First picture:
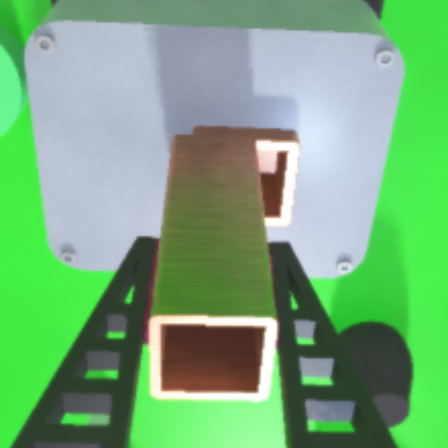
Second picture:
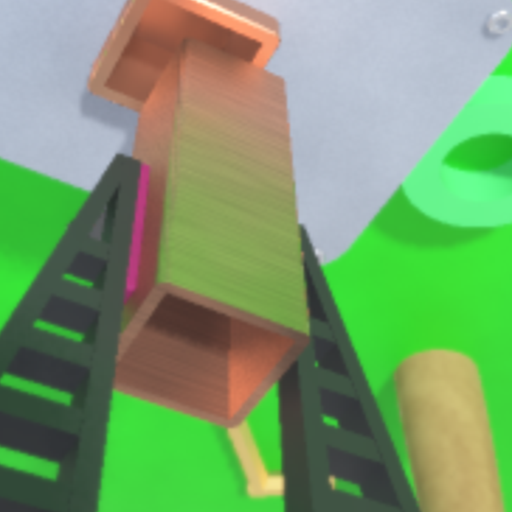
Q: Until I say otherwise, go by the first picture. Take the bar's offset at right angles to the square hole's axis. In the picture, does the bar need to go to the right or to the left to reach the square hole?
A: It needs to go to the right.
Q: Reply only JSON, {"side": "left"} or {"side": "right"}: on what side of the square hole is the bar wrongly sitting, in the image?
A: {"side": "left"}
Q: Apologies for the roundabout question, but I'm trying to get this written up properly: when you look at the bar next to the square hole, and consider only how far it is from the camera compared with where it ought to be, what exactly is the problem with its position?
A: It's too close to the camera
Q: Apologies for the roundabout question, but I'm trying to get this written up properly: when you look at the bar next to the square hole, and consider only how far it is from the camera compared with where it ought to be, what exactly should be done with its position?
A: Move it farther from the camera
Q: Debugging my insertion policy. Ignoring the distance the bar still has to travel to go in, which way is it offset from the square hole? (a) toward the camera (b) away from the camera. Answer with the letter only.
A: a
